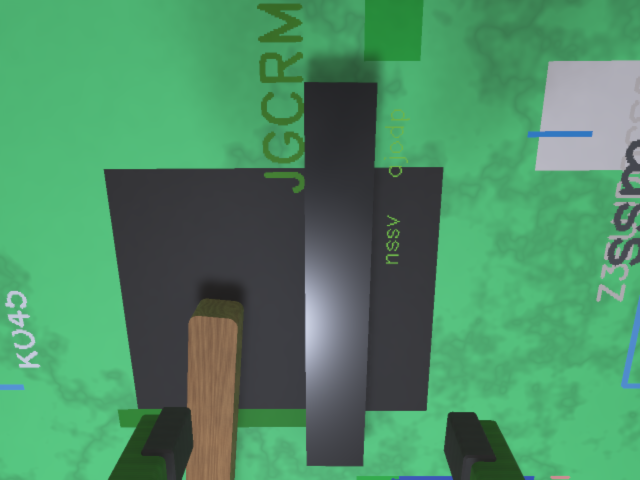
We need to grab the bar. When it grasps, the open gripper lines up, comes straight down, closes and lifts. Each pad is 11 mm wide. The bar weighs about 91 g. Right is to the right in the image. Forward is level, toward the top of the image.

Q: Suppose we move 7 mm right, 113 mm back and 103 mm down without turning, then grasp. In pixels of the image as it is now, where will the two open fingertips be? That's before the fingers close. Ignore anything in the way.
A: (270, 474) and (397, 476)

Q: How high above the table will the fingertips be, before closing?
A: 13 mm

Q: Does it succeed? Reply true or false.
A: false

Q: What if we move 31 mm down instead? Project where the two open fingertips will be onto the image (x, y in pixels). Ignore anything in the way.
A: (216, 366) and (423, 370)

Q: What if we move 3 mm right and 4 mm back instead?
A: (203, 439) and (453, 444)
